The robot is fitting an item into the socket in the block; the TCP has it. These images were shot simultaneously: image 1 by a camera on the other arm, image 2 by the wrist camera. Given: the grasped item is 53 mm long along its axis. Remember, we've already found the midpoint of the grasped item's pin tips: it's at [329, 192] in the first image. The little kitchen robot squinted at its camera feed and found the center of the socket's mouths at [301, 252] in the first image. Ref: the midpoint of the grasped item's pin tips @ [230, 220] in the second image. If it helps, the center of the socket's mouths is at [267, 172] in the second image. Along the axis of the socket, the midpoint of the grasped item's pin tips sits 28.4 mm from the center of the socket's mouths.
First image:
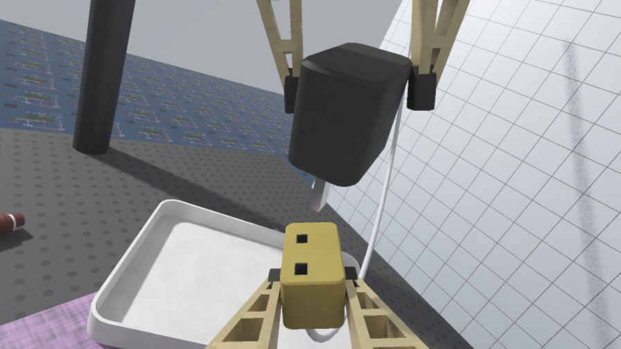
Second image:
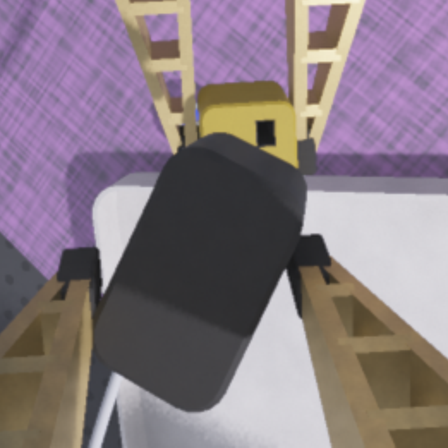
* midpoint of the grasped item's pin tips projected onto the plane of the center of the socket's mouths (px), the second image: [222, 176]
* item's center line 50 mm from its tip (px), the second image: [195, 275]
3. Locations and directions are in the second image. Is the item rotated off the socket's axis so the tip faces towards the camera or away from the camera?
away
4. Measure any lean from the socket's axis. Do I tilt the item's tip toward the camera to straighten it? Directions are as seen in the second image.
Yes.
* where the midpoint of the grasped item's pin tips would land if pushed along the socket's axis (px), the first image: [329, 251]
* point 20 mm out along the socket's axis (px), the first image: [300, 211]
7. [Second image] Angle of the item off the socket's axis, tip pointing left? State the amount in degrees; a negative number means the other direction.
-7
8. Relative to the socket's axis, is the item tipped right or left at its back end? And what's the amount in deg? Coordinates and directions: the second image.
left, 7 degrees
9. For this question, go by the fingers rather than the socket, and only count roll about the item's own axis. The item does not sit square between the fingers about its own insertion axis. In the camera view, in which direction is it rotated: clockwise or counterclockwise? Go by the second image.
Clockwise
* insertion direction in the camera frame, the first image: [0.02, 0.93, 0.37]
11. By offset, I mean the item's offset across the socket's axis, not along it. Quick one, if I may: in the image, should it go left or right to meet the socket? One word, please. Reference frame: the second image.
right
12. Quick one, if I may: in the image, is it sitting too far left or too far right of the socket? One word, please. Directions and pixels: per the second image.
left
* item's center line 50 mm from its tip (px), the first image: [360, 68]
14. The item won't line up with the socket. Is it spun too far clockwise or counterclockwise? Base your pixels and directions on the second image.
It's spun 28° too far clockwise.
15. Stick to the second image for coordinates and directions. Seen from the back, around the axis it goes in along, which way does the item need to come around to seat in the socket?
Counterclockwise
